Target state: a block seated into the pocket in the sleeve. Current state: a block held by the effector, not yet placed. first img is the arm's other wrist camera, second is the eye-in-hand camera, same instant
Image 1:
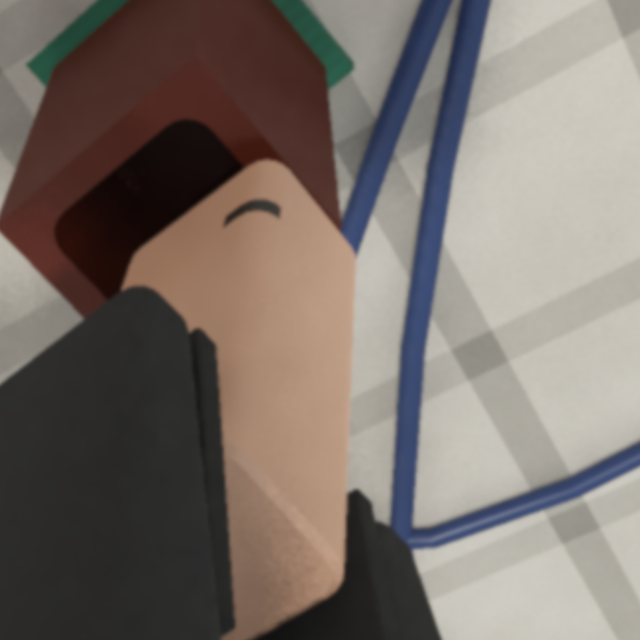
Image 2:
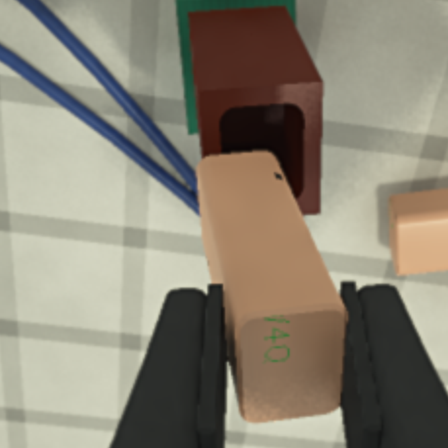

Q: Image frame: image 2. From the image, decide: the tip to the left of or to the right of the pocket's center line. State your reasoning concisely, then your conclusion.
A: Tip at (238,200), pocket at (263,156)
Gap along the axis ≈ 7.0 mm
Pushed straight in, it lands at (235,184)
Its miss has a component of 33.3 px to the left
Scale that way ≈ 4.82 px/mm
Offset = 33.3 / 4.82 = 6.9 mm
Answer: Left
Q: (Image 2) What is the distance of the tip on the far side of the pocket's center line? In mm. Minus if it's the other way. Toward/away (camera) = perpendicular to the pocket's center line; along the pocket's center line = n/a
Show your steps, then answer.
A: Image 2: tip at (238,200), pocket at (263,156)
Image 1: tip at (242,263), pocket at (166,227)
Let g be the gap along the axis, d the offset away from image 2's camera, and s the offset to the right in image 2
s ≈ -6.9 mm
In image 2 it looks 7.0 mm out along the axis: 0.43 g + 0.9 d + 0.05 s = 7.0
In image 1 it looks 2.5 mm out along the axis: 0.4 g - 0.78 d - 0.49 s = 2.5
Solving: g = 7.1 mm, d = 4.8 mm
Answer: 4.8
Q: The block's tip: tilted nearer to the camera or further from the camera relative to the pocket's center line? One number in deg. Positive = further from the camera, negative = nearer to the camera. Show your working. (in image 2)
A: If it were straight, the block would be seen about 28° from end-on
It's seen about 26° from end-on
Its rear end leans 28 - 26 = 2° nearer to the camera, so its tip points further from the camera
Answer: 2
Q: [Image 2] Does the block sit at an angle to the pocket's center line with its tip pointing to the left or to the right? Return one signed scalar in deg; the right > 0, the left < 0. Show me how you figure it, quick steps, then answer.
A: Tip at (238,200)
50 mm back along its center line: (284,344)
If it were straight, that would be at (267,356)
The difference has a component of 20.0 px to the right
At about 6.64 px/mm, that's 20.0 / 6.64 = 3.0 mm
Its rear end leans asin(3.0 / 50) = 3° that way, so its tip points to the left
Answer: -3
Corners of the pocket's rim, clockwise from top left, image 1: (40,230), (190,105), (294,224), (144,338)
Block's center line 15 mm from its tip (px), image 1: (230,327)
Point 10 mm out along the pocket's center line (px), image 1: (161,267)
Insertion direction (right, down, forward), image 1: [0.06, -0.57, 0.82]
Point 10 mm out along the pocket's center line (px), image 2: (268,178)
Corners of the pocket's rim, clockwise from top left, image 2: (218,108), (304,101), (304,200), (224,207)
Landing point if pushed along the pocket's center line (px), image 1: (243,235)
